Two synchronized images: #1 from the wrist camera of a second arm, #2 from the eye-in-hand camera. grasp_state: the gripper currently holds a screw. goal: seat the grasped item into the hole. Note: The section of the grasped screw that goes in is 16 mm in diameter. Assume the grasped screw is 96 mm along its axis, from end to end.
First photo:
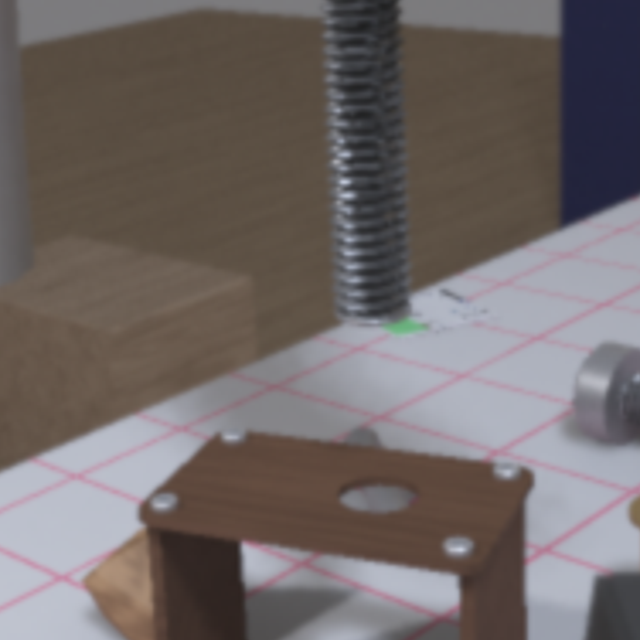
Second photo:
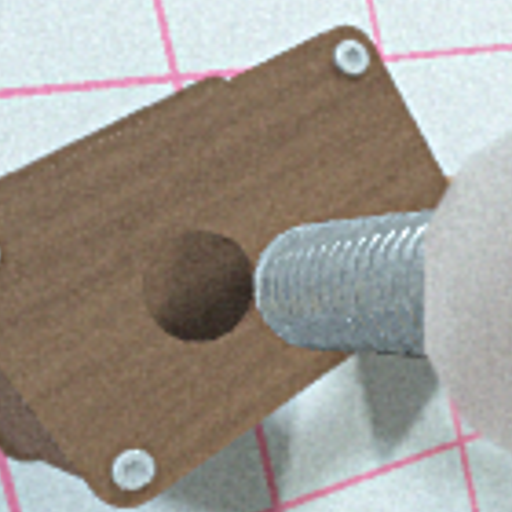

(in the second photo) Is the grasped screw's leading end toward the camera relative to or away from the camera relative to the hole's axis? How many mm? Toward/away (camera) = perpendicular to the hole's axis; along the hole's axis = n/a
0.1 mm toward
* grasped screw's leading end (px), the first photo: (373, 314)
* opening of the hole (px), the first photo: (378, 493)
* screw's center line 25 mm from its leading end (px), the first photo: (368, 194)
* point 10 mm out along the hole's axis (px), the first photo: (377, 449)
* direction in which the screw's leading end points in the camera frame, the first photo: [0.07, 0.96, 0.27]
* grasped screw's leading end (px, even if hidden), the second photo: (314, 286)
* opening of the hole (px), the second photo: (202, 287)
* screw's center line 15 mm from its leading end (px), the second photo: (370, 285)
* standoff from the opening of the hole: 39.2 mm
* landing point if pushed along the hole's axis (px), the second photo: (201, 287)
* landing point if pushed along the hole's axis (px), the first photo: (379, 493)
